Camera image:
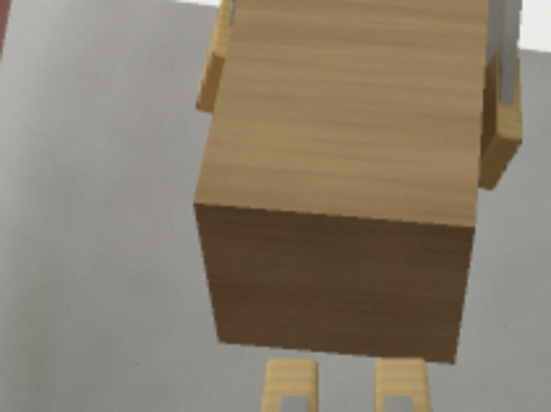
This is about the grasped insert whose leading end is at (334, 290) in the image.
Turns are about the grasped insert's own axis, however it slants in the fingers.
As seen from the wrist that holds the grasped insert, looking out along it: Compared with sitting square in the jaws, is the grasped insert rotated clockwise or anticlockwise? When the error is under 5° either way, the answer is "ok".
Clockwise
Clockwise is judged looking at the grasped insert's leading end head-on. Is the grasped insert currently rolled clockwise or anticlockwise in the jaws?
Anticlockwise
